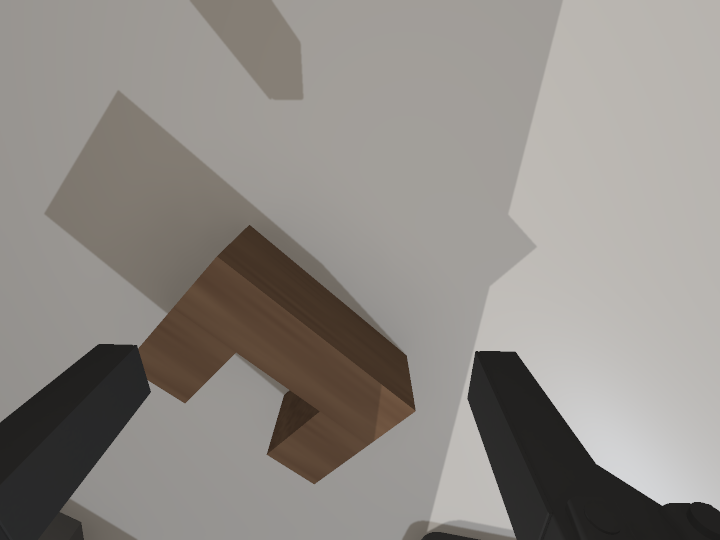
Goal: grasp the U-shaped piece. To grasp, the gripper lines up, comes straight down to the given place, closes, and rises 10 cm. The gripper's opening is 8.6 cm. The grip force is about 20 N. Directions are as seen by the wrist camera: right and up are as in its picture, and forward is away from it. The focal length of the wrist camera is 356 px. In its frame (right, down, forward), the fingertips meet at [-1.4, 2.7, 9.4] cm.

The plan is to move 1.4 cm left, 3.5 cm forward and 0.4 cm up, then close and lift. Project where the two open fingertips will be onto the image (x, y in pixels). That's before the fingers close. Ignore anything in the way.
[164, 331] and [402, 335]

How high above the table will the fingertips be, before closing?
1.9 cm

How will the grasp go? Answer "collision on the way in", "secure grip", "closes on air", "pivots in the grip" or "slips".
collision on the way in
